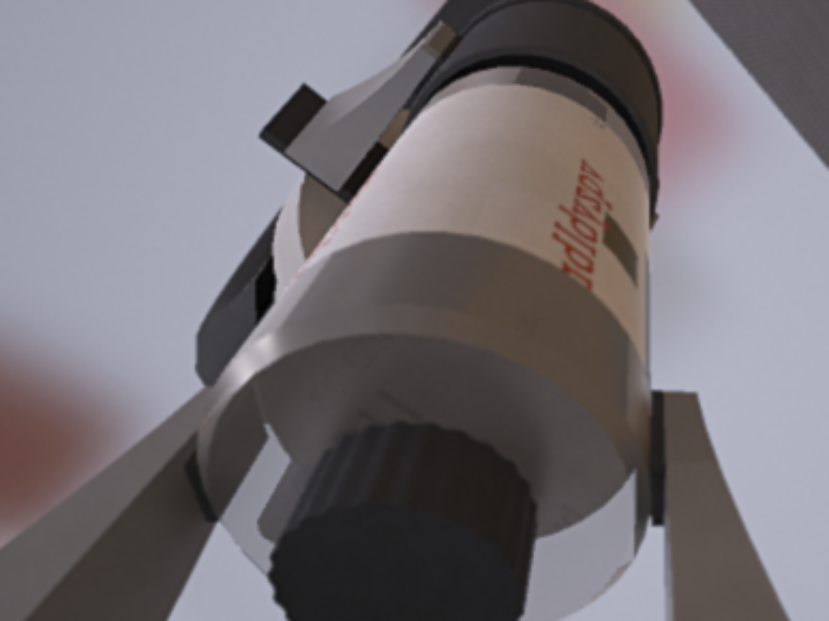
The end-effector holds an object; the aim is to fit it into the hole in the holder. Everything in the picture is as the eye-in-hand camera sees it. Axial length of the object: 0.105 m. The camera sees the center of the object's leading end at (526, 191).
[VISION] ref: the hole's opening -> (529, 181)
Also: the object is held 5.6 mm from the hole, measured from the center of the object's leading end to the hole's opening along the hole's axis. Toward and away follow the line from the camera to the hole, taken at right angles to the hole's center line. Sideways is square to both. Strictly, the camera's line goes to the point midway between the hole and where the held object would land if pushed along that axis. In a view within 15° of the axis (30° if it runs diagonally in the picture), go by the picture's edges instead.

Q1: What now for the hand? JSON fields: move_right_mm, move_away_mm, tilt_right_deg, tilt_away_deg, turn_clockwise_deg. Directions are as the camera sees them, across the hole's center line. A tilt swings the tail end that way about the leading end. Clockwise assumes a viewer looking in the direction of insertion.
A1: {"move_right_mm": 0.0, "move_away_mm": 0.0, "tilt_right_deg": 0, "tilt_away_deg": 0, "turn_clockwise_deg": 0}
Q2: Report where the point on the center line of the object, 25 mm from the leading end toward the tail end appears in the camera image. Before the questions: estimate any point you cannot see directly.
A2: (509, 244)
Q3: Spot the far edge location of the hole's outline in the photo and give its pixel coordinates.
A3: (497, 282)
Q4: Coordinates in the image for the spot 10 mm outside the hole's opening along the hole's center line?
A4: (523, 199)
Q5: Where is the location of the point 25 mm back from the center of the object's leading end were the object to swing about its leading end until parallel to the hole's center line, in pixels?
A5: (509, 244)
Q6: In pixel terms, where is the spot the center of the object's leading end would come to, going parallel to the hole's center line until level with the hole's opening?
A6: (529, 181)
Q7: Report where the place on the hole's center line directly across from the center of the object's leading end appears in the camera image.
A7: (526, 191)
